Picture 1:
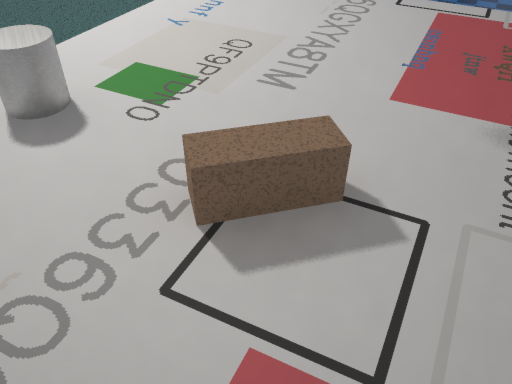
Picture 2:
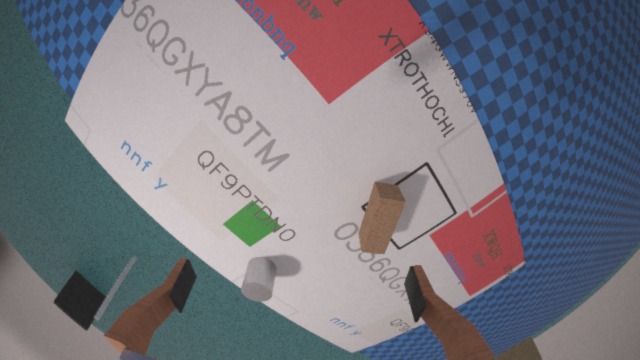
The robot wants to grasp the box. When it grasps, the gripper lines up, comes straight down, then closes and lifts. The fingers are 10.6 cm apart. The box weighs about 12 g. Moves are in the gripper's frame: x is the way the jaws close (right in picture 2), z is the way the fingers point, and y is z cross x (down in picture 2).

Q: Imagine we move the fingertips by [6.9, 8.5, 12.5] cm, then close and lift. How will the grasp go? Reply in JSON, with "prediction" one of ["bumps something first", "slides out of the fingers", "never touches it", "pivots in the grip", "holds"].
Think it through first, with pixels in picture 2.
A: Open fingertips: [324, 239] and [421, 237]
Their height above the table: 1.1 cm
Way in: clear.
The fingers overlap it by 1.8 cm from their tips.
Width at the pads: 2.4 cm
Once gripped, the pads press on it head-on.
Weight: about 12 g
Center of mass: [379, 219], 2.9 cm horizontally from the middle of where it's gripped
The pads can hold that.
Answer: {"prediction": "holds"}

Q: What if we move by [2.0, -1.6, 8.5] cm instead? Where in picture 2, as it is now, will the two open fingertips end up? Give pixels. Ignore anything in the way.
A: [258, 166] and [405, 169]

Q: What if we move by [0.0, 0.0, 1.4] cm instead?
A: [202, 249] and [400, 255]

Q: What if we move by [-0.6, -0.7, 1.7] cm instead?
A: [192, 236] and [391, 243]

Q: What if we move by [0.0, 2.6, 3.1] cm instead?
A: [220, 260] and [386, 265]
